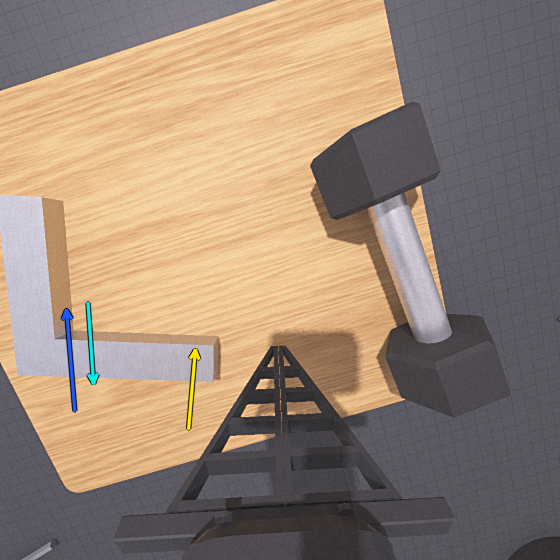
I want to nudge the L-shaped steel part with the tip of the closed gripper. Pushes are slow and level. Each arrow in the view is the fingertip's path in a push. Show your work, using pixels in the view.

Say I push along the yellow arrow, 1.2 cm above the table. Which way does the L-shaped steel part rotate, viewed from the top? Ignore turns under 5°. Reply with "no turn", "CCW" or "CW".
Center of mass: (89, 320)
Path: (188, 428) to (195, 350)
Looking along the push, its line passes 8.2 cm right of the center of mass.
Pushing on the right turns it counterclockwise.
Answer: CCW
